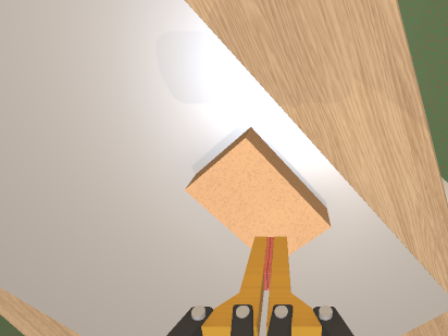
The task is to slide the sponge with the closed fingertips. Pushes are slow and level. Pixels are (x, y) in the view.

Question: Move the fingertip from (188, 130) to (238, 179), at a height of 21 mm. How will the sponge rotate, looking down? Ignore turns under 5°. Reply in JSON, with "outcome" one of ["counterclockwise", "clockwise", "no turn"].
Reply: {"outcome": "no turn"}
